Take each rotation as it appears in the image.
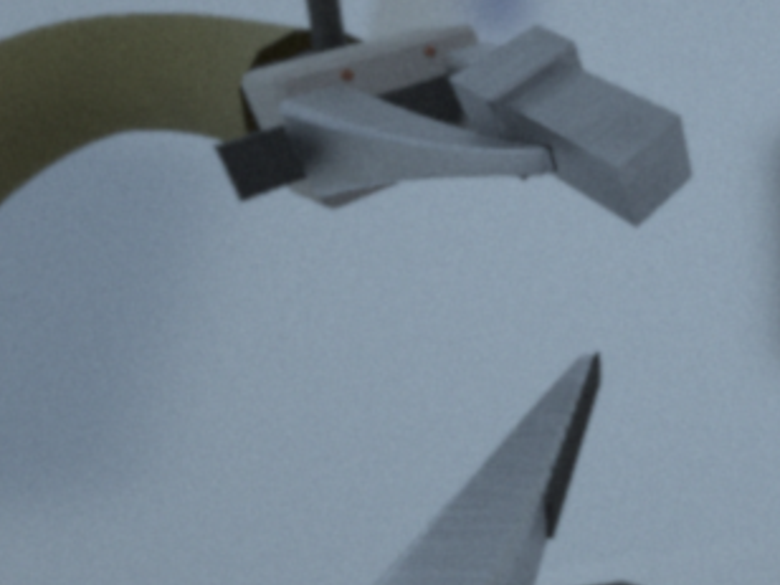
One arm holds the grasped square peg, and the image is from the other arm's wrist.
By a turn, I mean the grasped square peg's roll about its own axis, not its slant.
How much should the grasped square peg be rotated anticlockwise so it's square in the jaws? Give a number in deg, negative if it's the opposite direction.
-15
